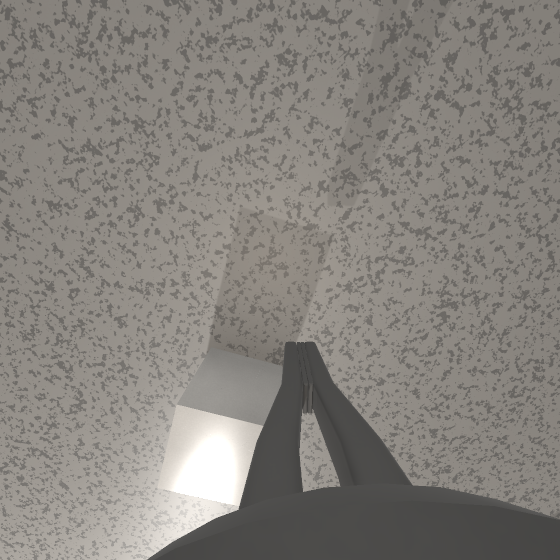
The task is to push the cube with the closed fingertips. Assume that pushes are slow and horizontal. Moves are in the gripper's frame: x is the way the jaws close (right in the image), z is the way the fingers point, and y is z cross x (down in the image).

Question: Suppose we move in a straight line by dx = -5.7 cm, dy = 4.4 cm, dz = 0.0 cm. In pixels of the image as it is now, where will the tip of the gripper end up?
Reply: (190, 429)

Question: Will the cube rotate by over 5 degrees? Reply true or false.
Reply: true
